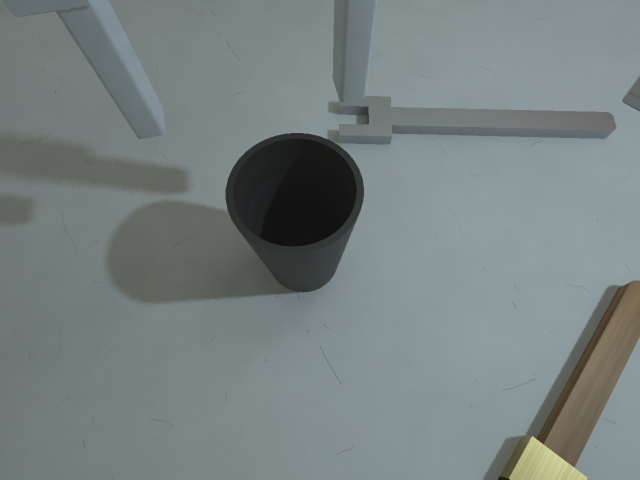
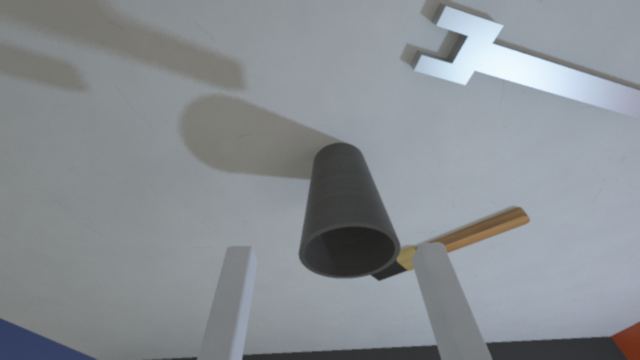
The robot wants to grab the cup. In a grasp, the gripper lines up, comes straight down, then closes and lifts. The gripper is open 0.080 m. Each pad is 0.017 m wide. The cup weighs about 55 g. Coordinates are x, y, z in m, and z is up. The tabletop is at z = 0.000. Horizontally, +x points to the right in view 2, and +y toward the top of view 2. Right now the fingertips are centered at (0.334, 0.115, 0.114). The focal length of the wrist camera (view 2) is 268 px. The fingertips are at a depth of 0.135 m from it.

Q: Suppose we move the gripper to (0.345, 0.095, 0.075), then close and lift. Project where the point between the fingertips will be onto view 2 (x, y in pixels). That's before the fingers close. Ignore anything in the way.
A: (347, 216)

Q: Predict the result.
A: It's held firmly, and lifts cleanly.
